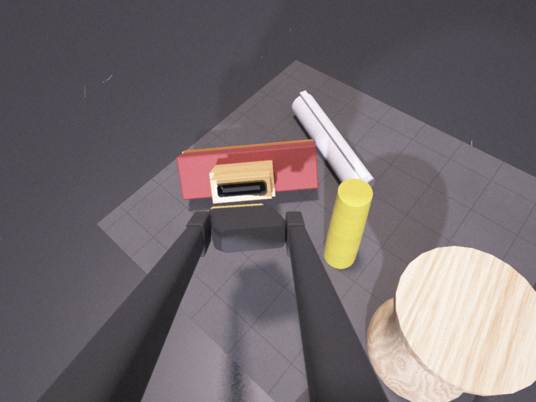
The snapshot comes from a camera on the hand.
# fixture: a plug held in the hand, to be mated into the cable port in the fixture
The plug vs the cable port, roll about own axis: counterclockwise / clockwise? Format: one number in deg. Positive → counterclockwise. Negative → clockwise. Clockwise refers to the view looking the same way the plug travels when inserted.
-5.1

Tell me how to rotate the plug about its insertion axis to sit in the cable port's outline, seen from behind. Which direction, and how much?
Counterclockwise, 5.1 degrees

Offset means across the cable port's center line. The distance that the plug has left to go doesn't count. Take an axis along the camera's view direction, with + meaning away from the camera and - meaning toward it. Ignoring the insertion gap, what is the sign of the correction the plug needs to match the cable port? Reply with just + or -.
-

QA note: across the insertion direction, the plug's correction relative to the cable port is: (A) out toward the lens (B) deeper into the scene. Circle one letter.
A

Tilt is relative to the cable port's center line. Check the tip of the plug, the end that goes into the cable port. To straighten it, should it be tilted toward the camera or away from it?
Toward the camera

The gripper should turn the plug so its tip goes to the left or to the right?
So the tip goes to the right.

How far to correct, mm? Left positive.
1.3 mm

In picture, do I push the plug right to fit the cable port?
No

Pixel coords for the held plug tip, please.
(237, 211)

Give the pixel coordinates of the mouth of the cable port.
(241, 189)

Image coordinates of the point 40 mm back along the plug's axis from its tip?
(253, 238)

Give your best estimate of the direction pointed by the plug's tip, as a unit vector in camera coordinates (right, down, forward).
[-0.24, -0.25, 0.94]

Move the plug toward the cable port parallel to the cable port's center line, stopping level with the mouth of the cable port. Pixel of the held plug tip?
(241, 197)

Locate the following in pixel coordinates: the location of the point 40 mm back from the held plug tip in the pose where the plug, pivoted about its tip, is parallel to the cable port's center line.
(229, 241)
